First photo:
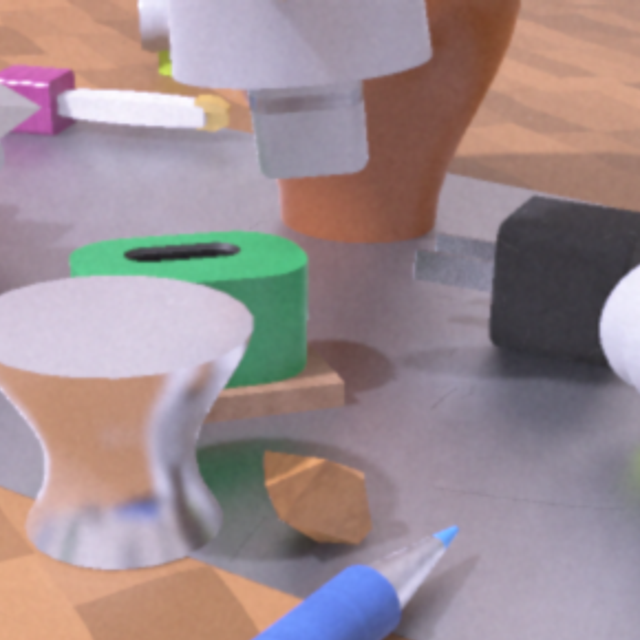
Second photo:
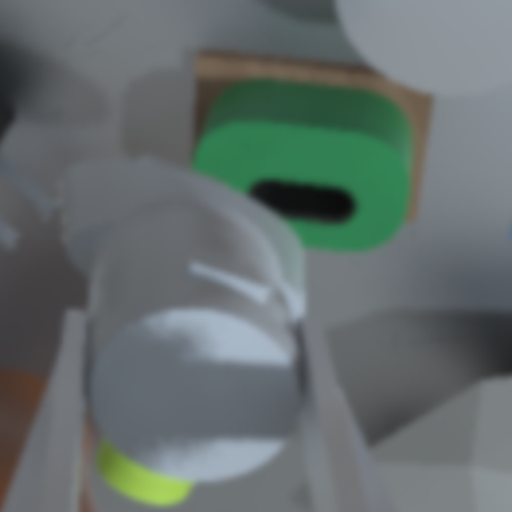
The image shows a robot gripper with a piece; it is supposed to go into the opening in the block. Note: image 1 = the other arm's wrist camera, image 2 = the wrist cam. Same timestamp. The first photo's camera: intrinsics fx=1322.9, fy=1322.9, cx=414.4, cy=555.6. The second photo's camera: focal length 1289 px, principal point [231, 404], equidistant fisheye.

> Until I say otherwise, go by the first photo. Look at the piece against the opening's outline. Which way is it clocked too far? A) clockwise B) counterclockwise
A
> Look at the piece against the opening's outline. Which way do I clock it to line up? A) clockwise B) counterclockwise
B
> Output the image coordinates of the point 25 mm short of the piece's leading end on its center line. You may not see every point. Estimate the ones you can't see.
[298, 26]
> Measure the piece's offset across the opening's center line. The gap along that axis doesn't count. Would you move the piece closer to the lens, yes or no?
No
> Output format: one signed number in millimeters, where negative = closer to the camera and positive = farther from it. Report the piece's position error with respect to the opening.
-4.5
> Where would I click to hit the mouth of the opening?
[182, 252]
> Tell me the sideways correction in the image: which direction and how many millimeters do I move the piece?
Left, 23.5 mm
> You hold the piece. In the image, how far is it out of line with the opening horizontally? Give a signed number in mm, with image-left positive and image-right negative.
-23.5 mm
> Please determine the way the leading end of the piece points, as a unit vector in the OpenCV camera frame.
[0.05, 0.71, 0.71]
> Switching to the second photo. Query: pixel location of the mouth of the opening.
[301, 201]
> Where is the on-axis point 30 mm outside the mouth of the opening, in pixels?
[285, 285]
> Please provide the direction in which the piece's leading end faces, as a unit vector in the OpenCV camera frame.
[-0.06, -0.47, 0.88]
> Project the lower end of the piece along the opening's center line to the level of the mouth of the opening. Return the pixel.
[195, 140]
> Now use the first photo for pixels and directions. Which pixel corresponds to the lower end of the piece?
[313, 167]
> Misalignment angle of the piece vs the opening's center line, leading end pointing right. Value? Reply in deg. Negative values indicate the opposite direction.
7.1
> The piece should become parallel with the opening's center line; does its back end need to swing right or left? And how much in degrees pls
Right, 7.1°
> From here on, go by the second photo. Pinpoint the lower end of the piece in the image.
[180, 183]
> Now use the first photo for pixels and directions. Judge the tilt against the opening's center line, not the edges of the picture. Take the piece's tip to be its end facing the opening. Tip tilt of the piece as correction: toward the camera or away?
As correction, the tip should be tilted 13.6° toward the camera.
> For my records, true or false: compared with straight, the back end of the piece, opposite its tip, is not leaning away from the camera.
True
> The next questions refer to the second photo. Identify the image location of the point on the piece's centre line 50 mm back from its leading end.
[187, 292]
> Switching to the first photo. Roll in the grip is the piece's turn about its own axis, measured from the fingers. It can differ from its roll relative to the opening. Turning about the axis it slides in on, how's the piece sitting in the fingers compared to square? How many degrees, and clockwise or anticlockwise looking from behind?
17.9 degrees clockwise
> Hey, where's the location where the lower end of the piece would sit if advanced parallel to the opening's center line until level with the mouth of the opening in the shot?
[312, 262]
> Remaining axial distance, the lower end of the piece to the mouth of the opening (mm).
17.1 mm
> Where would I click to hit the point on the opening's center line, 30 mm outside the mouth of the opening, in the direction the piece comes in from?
[176, 81]
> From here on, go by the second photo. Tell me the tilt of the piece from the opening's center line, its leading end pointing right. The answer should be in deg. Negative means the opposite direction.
-8.5
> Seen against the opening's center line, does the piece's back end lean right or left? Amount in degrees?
Right, 8.5°
